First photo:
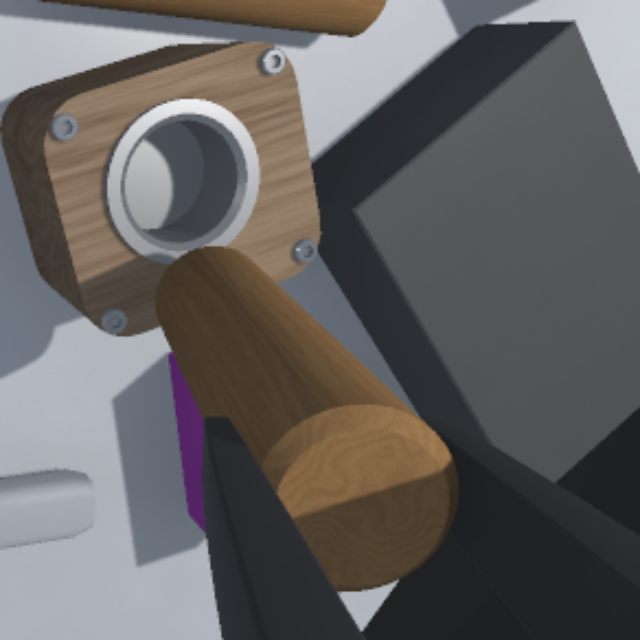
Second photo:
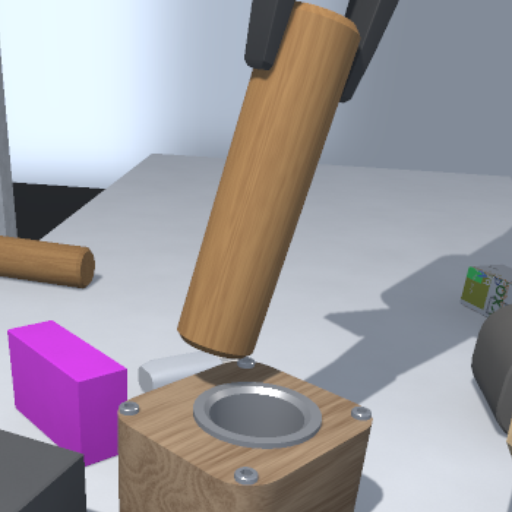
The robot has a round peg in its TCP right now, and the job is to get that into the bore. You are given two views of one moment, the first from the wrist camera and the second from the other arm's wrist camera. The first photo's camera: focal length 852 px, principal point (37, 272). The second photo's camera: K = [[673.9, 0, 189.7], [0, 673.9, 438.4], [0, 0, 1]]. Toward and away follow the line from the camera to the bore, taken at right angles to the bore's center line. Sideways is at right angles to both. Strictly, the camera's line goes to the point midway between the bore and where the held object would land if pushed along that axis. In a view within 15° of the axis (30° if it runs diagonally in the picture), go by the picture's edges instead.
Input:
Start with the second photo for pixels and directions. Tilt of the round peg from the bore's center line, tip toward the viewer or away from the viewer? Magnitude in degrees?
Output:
Toward, 9°
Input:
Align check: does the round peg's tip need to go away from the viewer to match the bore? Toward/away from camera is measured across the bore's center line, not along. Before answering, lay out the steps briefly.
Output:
The second photo: tip at (213, 346), bore at (257, 410)
The first photo: tip at (209, 298), bore at (185, 183)
Let g be the gap along the axis, d the offset away from the second photo's camera, and s the offset to the right in the second photo
s ≈ -14.1 mm
In the second photo it looks 17.6 mm out along the axis: 0.88 g + 0.47 d + 0.02 s = 17.6
In the first photo it looks 21.4 mm across the axis (down is positive): 0.96 d - 0.27 s = 21.4
Solving: g = 10.5 mm, d = 18.3 mm
So: No
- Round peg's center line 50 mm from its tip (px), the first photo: (271, 385)
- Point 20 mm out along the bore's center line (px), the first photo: (230, 197)
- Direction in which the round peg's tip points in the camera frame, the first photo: [0.00, -0.24, 0.97]
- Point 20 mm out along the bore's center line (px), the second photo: (264, 343)
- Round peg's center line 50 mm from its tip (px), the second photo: (268, 172)
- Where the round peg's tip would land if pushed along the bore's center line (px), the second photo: (211, 378)
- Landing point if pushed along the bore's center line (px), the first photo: (187, 286)
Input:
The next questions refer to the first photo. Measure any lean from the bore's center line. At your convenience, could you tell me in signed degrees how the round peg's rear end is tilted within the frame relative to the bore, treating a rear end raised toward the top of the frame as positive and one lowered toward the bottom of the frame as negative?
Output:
-7°
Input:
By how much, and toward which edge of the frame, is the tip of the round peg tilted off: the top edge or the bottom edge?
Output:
7° toward the top edge
